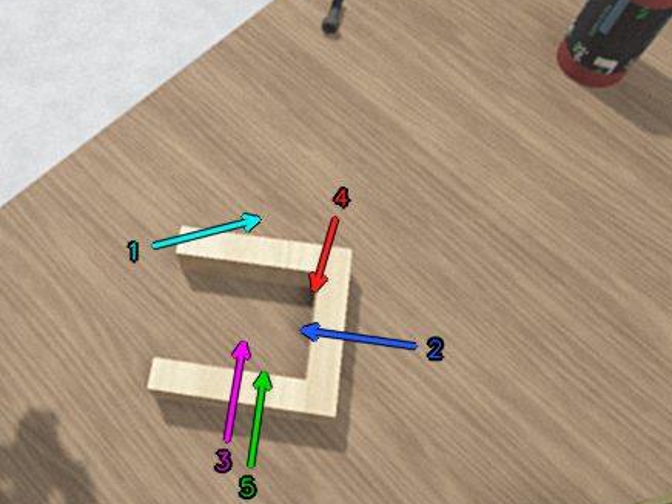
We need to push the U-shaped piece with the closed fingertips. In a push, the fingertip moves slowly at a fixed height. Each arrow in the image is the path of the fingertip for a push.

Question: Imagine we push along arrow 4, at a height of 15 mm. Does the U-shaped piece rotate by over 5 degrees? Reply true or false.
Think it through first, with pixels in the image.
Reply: The push goes from (335, 219) to (314, 288).
In the image, it goes mostly down.
The center of mass is at (271, 325).
The push's line passes right of the center of mass.
Pushing down, right of the center of mass, turns it clockwise.
Answer: true
